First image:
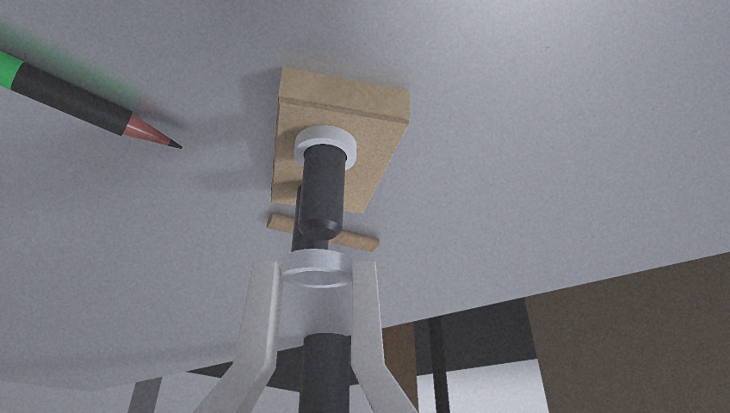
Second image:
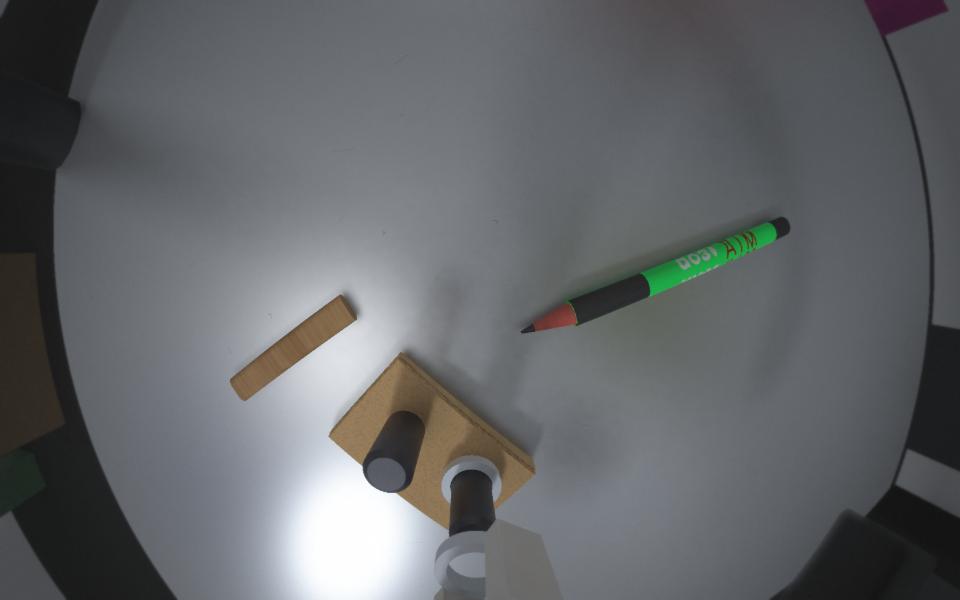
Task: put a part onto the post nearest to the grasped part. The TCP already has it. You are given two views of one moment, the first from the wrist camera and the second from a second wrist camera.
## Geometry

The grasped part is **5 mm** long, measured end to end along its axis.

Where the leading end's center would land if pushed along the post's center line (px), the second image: [475, 538]
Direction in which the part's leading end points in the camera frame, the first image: [0.00, -0.91, 0.43]
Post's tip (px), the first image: [319, 234]
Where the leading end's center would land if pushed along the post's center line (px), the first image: [320, 233]
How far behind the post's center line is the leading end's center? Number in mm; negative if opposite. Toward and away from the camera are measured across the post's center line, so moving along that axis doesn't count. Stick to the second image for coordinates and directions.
0.5
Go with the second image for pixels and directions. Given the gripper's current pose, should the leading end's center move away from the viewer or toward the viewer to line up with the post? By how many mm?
0.5 mm toward
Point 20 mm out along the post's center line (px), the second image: [475, 587]
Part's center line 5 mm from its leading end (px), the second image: [476, 571]
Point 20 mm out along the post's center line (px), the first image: [315, 298]
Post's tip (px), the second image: [473, 537]
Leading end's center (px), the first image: [318, 260]
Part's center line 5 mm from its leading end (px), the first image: [317, 277]
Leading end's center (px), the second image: [476, 559]
